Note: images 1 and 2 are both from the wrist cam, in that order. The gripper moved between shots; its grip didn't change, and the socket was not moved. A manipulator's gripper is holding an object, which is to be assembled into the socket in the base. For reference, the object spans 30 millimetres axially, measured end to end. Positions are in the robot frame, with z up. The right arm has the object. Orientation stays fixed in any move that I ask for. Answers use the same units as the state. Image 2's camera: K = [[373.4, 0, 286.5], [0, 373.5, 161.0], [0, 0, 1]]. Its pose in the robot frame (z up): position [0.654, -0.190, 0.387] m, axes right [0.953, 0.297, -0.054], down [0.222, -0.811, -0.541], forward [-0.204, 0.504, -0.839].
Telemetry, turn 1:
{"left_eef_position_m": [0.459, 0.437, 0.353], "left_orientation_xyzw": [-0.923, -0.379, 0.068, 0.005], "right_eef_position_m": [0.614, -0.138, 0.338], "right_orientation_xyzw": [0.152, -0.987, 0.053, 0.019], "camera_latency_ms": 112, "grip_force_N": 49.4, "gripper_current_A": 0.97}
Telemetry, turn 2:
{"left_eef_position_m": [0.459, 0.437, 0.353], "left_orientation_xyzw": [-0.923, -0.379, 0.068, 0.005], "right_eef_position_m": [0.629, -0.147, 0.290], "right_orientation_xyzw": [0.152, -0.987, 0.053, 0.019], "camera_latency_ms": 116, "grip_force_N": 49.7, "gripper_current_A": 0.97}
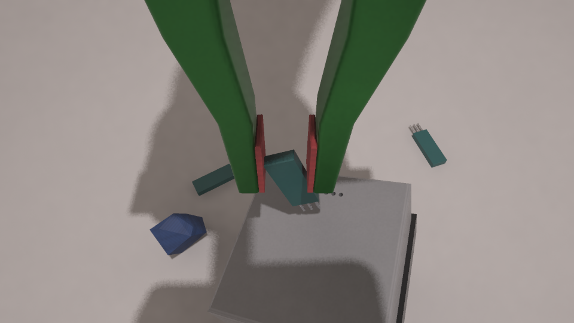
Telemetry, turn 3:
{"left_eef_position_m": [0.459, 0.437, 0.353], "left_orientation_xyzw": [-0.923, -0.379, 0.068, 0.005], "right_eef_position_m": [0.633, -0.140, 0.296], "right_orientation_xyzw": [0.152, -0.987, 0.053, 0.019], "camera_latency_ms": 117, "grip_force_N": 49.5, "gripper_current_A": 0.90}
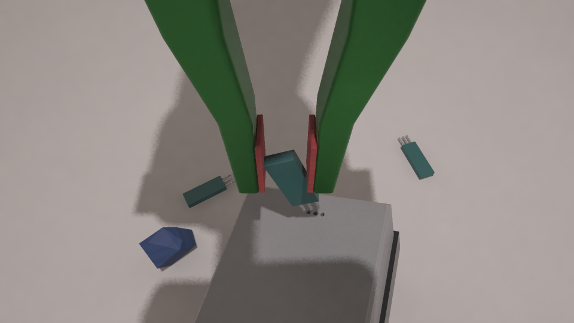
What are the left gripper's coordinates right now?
[0.459, 0.437, 0.353]
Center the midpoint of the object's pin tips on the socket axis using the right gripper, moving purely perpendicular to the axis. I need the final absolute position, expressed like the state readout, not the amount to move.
[0.632, -0.138, 0.296]
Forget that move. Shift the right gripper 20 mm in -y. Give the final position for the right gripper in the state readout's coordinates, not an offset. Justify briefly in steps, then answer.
Now at [0.633, -0.140, 0.296]
Move by [0.000, -0.020, 0.000]
x: 0.633 + 0.000 = 0.633
y: -0.140 - 0.020 = -0.160
z: 0.296 + 0.000 = 0.296
Answer: [0.633, -0.160, 0.296]
